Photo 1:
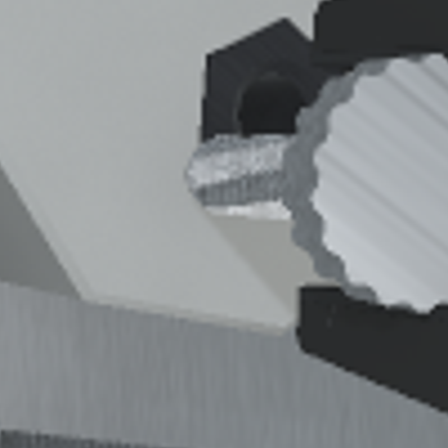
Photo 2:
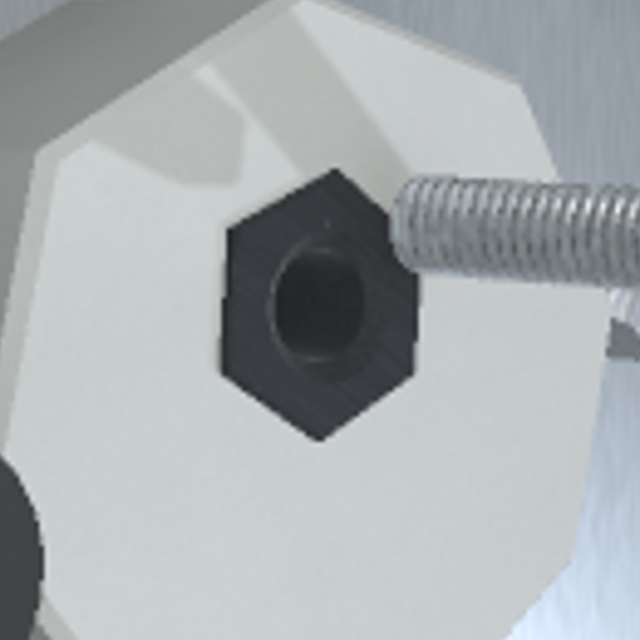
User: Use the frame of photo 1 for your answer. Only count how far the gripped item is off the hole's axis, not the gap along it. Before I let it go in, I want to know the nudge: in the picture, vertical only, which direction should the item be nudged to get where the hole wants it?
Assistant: Up
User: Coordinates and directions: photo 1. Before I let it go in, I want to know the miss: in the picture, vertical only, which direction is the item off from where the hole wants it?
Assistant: Down
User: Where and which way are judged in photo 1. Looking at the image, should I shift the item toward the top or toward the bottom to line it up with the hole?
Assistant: Shift it toward the top of the image.
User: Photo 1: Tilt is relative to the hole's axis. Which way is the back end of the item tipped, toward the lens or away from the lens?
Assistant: Toward the lens
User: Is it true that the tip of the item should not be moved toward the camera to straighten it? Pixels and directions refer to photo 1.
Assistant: No
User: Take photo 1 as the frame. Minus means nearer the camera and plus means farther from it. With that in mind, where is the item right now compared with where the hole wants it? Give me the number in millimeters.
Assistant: -9.7 mm
